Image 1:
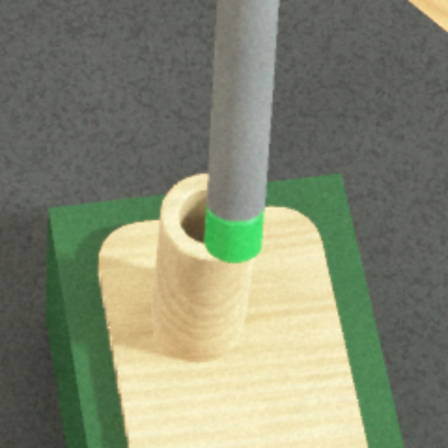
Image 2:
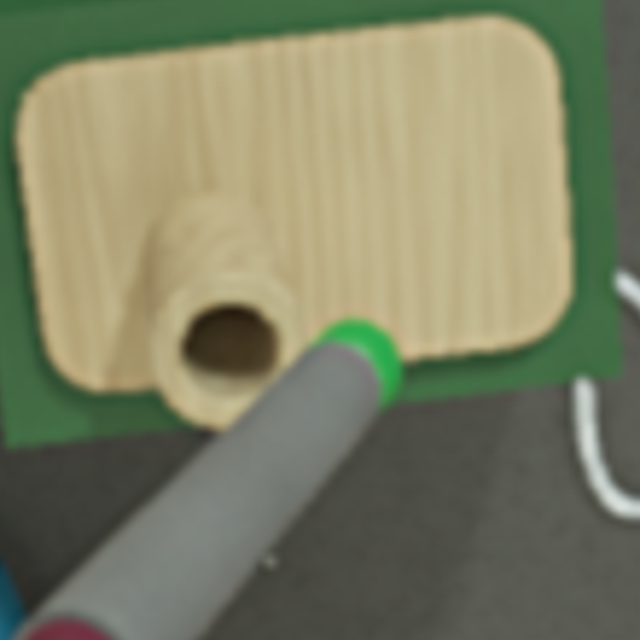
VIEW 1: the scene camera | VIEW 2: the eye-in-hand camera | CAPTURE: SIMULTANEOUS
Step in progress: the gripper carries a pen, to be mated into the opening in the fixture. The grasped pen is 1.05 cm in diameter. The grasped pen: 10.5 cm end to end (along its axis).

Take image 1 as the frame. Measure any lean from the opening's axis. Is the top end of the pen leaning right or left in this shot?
Left.
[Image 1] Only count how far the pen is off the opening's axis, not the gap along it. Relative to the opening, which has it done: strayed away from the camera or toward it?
toward
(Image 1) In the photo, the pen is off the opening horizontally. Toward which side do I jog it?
The left side
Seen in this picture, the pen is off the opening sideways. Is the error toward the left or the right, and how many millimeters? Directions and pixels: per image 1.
Toward the right, 5 mm
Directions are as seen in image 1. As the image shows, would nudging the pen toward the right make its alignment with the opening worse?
Yes
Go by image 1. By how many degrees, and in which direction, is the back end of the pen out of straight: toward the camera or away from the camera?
22°, away from the camera
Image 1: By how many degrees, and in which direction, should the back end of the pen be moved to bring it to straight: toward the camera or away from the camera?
22°, toward the camera
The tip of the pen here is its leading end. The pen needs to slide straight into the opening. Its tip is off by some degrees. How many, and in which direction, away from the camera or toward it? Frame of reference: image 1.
22 degrees, toward the camera.
